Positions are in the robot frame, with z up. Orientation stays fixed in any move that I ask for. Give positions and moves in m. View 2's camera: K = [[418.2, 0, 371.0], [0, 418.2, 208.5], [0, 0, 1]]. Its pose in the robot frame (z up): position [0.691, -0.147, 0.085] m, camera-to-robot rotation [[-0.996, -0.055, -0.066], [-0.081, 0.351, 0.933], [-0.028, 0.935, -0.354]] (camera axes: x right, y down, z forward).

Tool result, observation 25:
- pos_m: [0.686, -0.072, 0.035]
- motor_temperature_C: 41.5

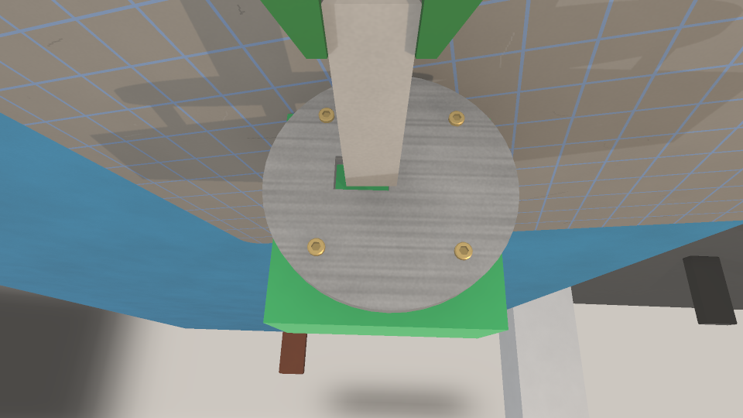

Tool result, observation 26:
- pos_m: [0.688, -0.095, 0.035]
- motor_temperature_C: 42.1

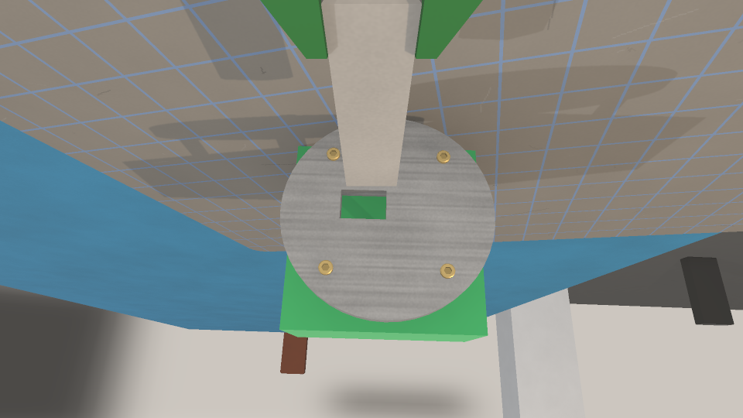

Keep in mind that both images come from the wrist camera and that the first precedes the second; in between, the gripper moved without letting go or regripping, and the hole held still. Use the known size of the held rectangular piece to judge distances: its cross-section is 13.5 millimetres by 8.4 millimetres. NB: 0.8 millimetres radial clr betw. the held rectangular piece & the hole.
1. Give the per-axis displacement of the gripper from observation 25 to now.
[0.002, -0.023, 0.000]

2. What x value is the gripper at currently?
0.688 m

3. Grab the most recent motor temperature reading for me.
42.1 C

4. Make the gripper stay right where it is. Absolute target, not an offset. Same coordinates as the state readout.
[0.688, -0.095, 0.035]

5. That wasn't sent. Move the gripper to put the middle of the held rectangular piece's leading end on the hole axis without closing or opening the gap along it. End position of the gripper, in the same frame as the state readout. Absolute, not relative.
[0.691, -0.095, 0.035]
